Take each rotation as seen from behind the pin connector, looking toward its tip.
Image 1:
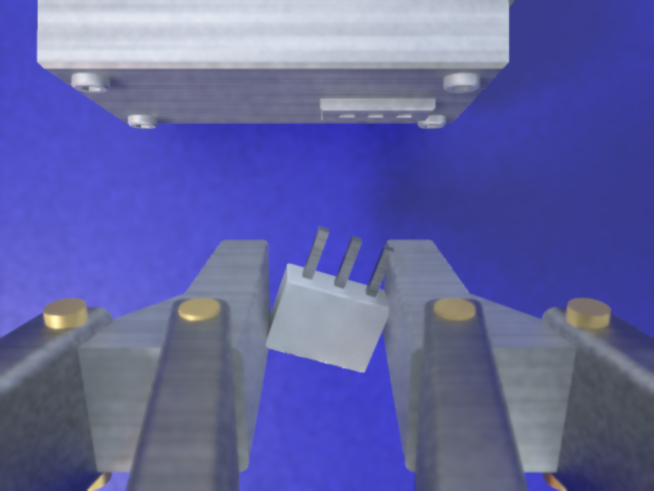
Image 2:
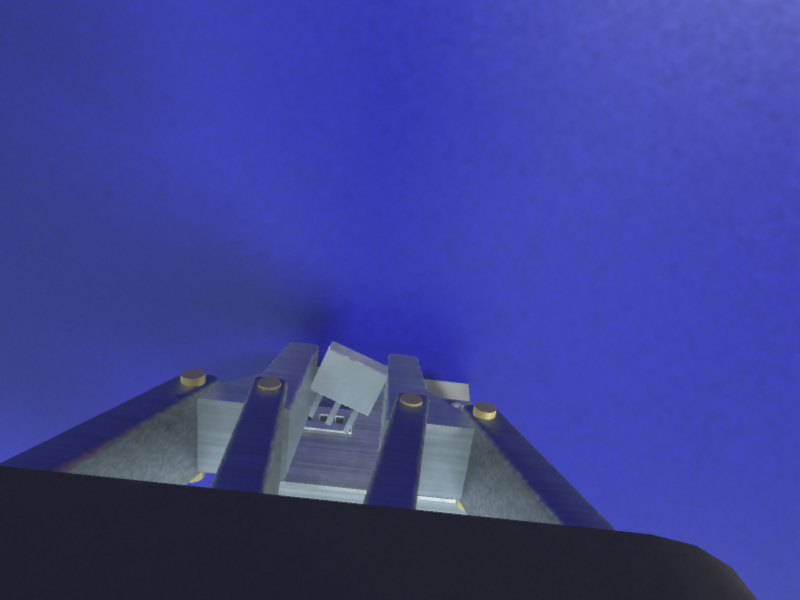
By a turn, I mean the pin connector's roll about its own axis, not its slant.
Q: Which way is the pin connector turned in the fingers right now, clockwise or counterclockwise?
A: Clockwise
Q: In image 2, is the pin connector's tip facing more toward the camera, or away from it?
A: Away
